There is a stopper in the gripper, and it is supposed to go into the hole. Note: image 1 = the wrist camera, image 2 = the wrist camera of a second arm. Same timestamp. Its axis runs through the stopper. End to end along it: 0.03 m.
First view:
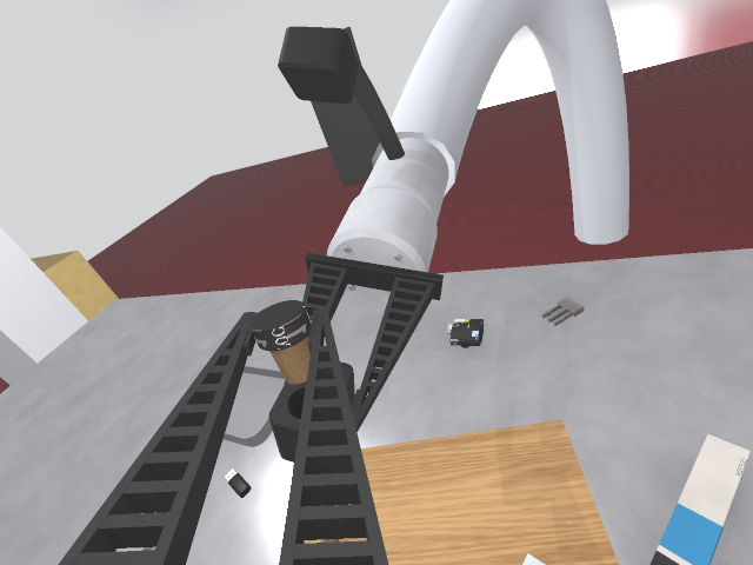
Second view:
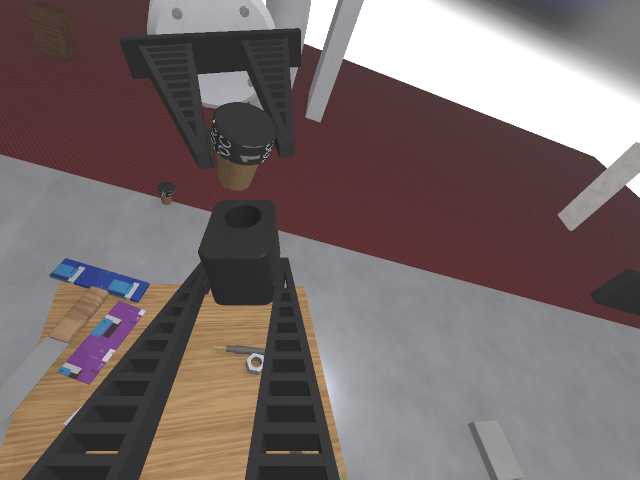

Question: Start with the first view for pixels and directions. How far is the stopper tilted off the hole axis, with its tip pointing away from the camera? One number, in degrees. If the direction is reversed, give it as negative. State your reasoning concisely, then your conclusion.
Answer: If it were straight, the stopper would be seen about 39° from end-on
It's seen about 60° from end-on
Its back end leans 60 - 39 = 21° away from the camera, so its tip points toward the camera
Final answer: -21

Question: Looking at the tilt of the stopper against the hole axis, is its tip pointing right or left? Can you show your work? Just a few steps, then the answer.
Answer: Tip at (301, 373)
20 mm back along its center line: (285, 333)
If it were straight, that would be at (295, 341)
The difference has a component of 8.7 px left
At about 2.58 px/mm, that's 8.7 / 2.58 = 3.4 mm
Its back end leans asin(3.4 / 20) = 10° that way, so its tip points right
Final answer: Right
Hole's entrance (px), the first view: (306, 402)
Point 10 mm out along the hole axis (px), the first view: (303, 389)
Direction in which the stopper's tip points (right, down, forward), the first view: [0.26, 0.89, 0.37]
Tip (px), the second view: (234, 178)
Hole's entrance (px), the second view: (243, 216)
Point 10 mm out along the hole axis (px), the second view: (239, 199)
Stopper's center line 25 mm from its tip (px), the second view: (244, 132)
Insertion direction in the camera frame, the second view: [0.00, 0.73, 0.68]
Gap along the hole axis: 21.0 mm
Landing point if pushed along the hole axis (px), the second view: (242, 216)
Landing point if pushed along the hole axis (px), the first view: (307, 402)

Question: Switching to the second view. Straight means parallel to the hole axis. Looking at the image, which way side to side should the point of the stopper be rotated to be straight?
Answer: Right

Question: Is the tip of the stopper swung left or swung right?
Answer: It's swung left.

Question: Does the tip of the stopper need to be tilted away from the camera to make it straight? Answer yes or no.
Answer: no

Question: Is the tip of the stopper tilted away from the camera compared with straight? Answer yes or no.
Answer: yes
